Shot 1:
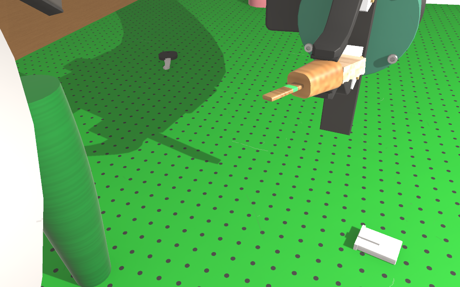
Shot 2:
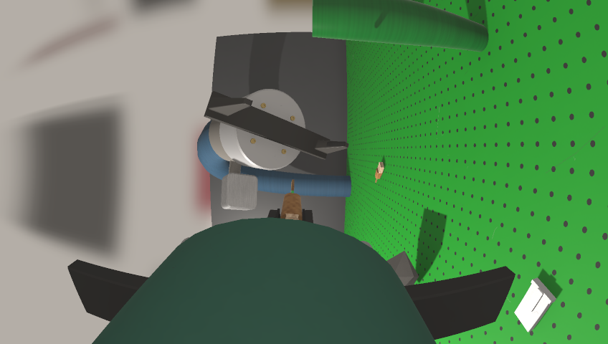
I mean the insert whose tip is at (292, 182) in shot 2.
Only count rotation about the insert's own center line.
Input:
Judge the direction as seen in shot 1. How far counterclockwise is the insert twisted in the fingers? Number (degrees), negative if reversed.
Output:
+7
